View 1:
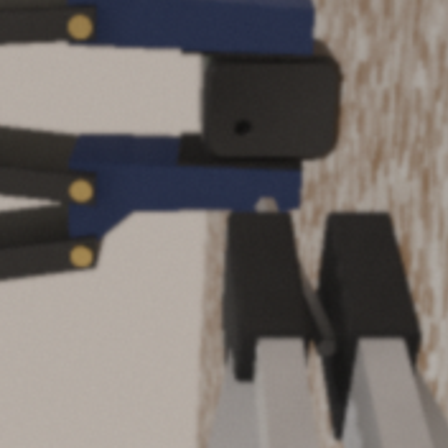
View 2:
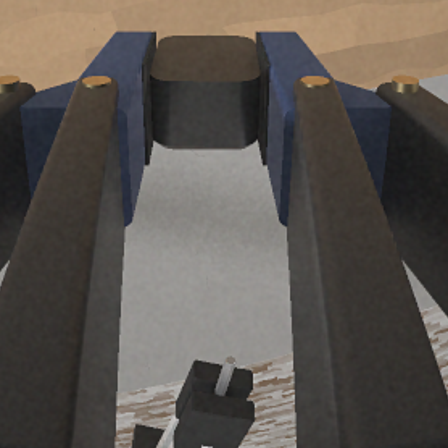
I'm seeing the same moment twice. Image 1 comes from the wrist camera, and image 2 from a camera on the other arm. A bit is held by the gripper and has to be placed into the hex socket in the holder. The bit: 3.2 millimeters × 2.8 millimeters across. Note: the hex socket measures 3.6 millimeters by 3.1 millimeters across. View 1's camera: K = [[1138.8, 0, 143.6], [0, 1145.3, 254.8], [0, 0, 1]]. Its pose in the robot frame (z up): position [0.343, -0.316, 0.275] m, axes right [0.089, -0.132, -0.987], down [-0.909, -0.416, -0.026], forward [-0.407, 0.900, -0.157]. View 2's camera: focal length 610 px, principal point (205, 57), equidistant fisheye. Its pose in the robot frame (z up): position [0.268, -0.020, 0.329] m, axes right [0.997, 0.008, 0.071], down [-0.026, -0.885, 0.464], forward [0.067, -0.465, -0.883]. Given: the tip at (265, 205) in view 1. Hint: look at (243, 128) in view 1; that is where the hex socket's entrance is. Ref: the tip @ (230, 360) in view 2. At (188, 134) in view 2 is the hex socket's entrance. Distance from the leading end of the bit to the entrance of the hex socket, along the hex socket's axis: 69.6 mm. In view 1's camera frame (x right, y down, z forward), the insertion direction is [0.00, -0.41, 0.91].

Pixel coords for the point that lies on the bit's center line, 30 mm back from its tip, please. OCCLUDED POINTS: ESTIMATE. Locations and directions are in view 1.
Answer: (318, 328)

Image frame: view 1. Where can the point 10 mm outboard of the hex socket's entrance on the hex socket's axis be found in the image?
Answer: (247, 143)

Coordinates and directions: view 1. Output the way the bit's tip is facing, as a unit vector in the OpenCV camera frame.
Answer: [-0.13, -0.54, 0.83]

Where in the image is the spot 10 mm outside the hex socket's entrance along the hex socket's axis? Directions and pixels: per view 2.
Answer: (189, 173)

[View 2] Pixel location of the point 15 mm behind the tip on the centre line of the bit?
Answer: (221, 387)

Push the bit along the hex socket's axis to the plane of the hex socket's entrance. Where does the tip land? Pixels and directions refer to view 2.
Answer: (237, 140)

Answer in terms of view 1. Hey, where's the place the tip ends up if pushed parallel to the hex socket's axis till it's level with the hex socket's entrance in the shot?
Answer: (230, 77)

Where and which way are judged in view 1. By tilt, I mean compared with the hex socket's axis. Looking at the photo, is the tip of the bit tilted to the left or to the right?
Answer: To the left.

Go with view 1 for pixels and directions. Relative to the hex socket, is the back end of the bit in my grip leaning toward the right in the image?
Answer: Yes

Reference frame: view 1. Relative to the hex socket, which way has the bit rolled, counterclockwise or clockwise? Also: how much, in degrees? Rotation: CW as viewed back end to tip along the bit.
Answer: Hard to tell from this view: probably between 12.0° counterclockwise and 51.0° counterclockwise. I'd look again from closer, or from another side.

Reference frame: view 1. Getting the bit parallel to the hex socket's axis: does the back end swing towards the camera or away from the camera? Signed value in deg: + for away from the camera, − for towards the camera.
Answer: -10.7

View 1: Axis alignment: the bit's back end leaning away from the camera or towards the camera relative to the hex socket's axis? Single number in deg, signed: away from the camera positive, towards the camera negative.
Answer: 10.7

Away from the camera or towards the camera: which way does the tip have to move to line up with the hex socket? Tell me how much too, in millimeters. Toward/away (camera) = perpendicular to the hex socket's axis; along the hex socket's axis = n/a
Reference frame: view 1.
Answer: away, 11 mm

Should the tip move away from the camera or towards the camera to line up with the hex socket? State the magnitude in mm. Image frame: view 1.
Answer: away, 11 mm

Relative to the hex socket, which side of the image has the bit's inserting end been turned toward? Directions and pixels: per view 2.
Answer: Right

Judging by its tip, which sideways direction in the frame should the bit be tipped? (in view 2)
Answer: Left

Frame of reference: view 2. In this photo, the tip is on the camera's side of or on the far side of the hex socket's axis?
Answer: camera's side

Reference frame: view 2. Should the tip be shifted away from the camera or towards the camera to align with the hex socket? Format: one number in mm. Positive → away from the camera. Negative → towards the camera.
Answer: 3
